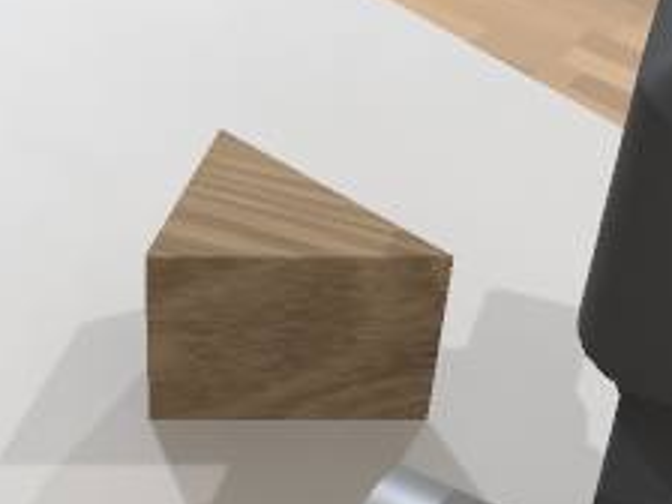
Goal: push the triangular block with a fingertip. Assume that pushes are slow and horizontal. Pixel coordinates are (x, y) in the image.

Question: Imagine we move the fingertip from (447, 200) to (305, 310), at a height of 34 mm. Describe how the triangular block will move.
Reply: It slides, and turns clockwise by about 55° (seen from above).
